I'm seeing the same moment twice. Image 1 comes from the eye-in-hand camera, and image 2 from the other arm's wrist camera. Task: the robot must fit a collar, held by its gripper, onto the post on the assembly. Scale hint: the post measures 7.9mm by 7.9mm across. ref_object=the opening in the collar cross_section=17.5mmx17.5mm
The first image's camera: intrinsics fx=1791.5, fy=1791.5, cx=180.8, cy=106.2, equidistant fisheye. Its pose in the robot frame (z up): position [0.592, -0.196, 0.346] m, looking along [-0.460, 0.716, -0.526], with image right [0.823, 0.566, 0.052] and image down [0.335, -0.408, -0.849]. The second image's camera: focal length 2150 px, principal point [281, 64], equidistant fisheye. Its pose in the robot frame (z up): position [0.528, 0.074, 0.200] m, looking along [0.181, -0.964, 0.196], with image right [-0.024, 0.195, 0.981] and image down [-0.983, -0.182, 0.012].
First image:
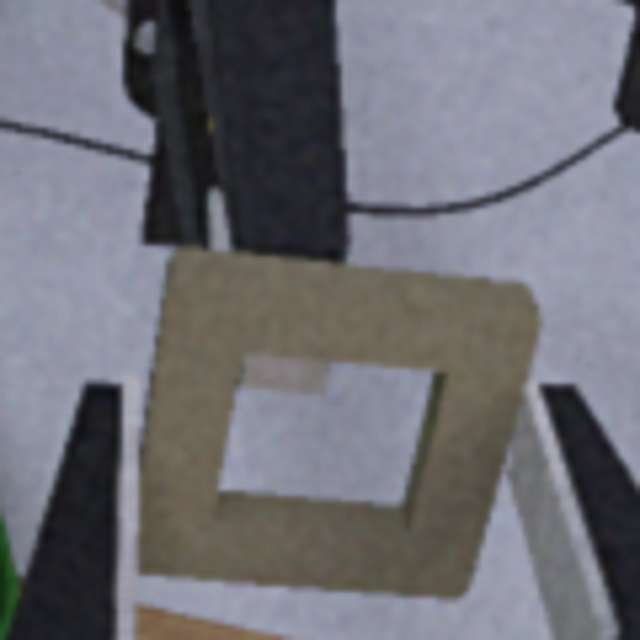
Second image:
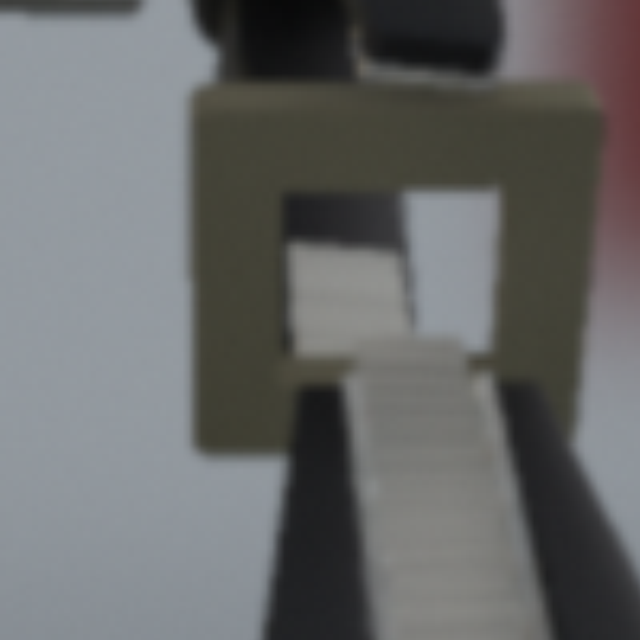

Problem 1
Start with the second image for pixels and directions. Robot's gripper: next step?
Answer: It's lined up and straight, so slide it straight on.
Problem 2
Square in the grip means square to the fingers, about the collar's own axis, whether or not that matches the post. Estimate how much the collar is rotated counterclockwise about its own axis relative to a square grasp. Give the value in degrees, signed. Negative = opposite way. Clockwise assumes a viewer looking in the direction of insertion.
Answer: -6
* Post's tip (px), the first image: [289, 356]
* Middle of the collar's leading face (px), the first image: [324, 418]
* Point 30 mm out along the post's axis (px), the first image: [314, 557]
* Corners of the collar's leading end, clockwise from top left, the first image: [169, 243], [536, 281], [459, 569], [125, 542]
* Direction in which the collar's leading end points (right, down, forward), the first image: [-0.02, -0.41, 0.91]
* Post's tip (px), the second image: [406, 382]
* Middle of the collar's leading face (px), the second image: [392, 290]
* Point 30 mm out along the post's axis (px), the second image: [375, 197]
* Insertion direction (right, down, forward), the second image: [0.04, 0.41, -0.91]
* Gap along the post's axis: 9.5 mm
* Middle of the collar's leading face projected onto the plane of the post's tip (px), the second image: [403, 354]
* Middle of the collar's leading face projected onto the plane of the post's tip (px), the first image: [315, 361]
